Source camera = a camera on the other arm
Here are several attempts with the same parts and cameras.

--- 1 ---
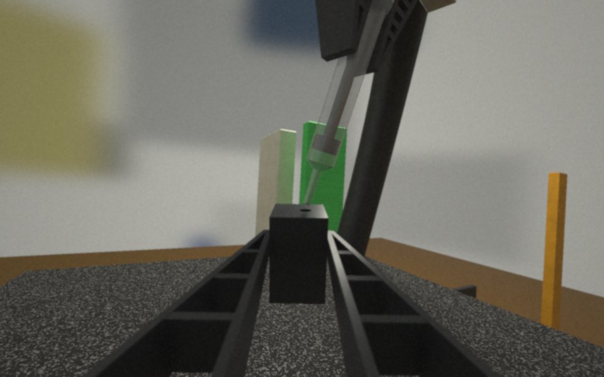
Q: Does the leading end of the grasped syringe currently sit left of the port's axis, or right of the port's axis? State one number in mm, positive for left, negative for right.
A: 0

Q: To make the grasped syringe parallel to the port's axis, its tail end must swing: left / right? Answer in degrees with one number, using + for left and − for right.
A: 16.5

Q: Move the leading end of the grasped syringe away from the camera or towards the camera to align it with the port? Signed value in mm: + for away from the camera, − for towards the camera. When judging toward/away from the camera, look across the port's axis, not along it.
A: -1

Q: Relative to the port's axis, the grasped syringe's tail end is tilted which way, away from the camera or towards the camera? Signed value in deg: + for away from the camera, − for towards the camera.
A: 1.2
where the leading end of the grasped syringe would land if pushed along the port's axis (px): (306, 209)

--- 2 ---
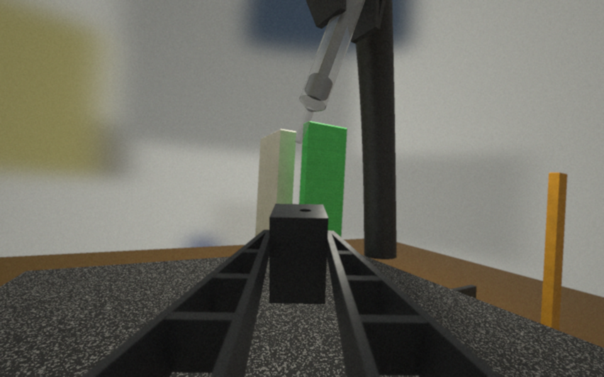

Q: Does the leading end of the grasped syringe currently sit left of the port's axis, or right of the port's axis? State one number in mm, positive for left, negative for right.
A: 4

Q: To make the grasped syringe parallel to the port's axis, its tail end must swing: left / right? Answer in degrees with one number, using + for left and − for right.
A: 18.5

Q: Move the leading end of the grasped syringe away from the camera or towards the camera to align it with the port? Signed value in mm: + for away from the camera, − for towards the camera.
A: -2

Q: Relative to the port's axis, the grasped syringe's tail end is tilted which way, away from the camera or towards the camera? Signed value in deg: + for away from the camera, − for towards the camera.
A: 18.0
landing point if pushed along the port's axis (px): (296, 209)

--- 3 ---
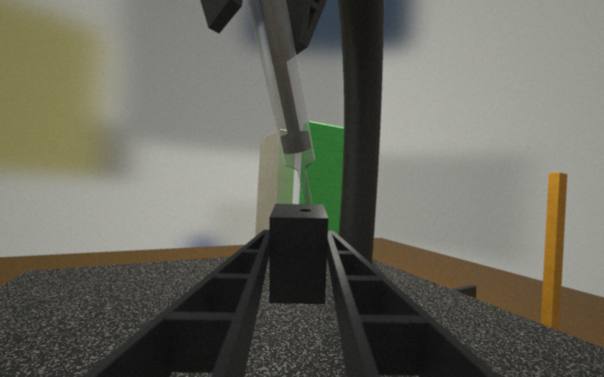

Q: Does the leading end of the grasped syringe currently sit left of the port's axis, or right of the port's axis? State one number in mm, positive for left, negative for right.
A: -1

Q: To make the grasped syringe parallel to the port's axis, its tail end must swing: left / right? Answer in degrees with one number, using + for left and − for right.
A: -12.0

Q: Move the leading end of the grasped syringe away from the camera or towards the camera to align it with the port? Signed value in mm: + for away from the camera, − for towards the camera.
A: 2

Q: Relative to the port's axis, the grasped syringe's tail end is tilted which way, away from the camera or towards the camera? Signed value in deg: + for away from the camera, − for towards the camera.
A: -12.8
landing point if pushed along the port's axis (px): (308, 211)

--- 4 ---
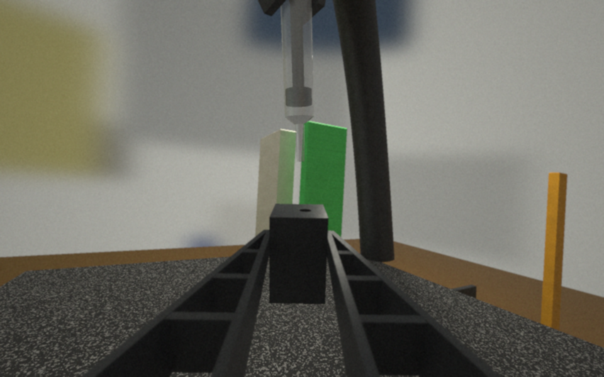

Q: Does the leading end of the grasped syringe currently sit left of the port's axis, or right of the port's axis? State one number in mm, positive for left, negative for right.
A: 3

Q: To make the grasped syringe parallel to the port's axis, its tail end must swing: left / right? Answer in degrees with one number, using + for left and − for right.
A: -2.8

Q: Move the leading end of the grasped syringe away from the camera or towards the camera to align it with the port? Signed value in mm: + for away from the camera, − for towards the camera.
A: -3

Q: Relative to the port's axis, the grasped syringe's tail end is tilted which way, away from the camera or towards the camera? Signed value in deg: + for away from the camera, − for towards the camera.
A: 0.2
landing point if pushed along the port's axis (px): (299, 208)

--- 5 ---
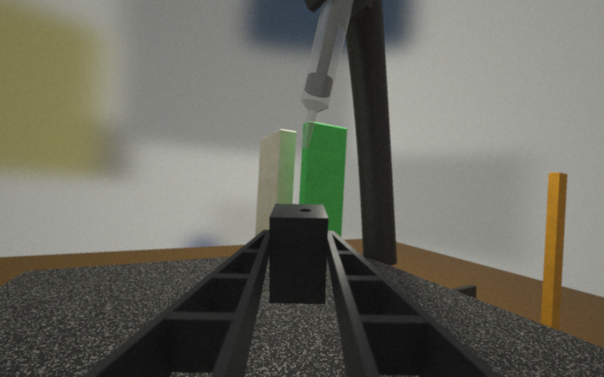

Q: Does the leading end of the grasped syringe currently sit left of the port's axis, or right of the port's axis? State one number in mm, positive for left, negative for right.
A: 1

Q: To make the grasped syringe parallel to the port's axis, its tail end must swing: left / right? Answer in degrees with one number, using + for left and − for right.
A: 11.8

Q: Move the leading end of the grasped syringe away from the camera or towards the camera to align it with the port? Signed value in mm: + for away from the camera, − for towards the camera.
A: -3

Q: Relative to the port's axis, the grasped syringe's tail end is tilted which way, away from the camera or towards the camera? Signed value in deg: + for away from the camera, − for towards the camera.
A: 6.3
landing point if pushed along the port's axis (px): (303, 208)
